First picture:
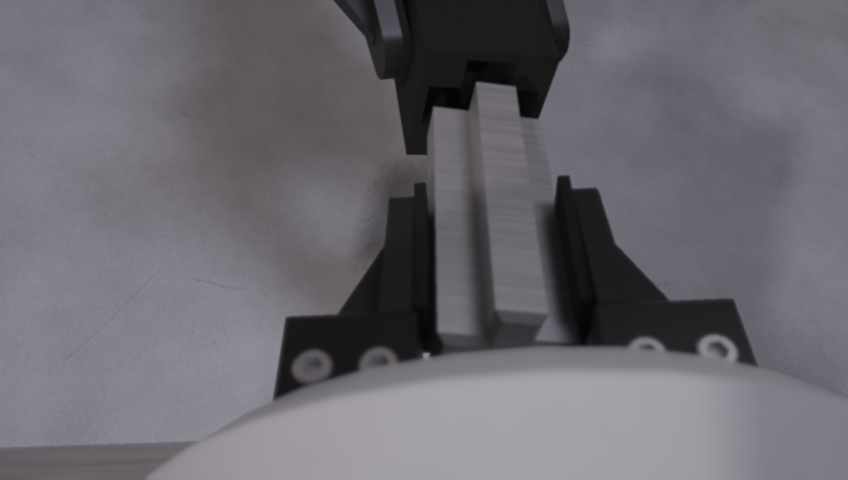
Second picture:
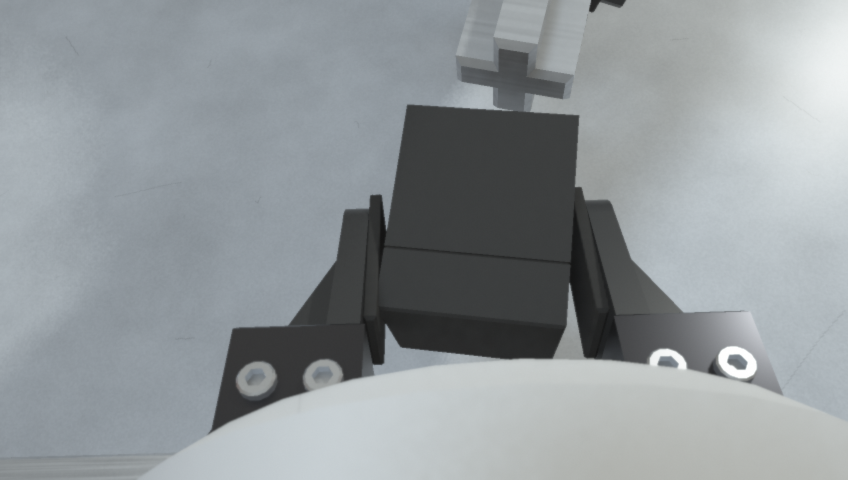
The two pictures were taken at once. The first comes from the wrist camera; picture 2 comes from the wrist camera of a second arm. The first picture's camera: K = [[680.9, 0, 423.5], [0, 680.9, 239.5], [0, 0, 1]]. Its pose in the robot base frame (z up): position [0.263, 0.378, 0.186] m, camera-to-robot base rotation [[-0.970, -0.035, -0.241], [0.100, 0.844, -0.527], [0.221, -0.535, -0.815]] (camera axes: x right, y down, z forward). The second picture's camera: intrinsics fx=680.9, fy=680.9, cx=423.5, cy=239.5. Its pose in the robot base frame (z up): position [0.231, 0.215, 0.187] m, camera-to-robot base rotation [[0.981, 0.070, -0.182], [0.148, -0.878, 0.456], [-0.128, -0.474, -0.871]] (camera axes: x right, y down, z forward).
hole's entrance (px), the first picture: (479, 108)
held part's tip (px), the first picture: (483, 124)
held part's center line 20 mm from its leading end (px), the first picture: (490, 201)
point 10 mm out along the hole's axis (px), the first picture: (488, 141)
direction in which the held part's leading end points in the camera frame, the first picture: [0.00, -0.76, 0.65]
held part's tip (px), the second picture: (512, 82)
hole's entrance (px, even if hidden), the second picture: (491, 150)
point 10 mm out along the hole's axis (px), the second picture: (497, 100)
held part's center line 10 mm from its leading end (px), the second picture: (524, 34)
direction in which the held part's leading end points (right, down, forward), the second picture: [-0.25, 0.91, -0.32]
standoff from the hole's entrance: 1.06 cm
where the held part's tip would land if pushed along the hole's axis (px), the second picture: (506, 137)
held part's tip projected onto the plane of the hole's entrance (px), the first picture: (473, 88)
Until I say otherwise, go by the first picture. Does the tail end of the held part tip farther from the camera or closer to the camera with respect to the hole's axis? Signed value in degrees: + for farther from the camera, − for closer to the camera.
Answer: -3
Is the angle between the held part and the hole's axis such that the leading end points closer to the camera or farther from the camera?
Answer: farther
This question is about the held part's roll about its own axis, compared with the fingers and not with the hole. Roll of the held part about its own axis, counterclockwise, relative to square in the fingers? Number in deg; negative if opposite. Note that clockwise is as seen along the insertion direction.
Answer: -13
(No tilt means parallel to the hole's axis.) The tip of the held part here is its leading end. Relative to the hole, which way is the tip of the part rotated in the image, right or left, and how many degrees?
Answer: Right, 7 degrees
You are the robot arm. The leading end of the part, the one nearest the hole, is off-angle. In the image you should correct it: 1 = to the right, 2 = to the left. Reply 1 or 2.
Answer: 2
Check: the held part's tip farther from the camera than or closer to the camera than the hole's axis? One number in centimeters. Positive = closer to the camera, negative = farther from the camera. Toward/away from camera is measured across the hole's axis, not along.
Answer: 0.55
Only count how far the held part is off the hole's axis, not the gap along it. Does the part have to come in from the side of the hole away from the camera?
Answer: No
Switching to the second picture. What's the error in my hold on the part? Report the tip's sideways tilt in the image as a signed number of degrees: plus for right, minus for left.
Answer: -7°
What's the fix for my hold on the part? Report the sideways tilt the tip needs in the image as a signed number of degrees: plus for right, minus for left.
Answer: 7°
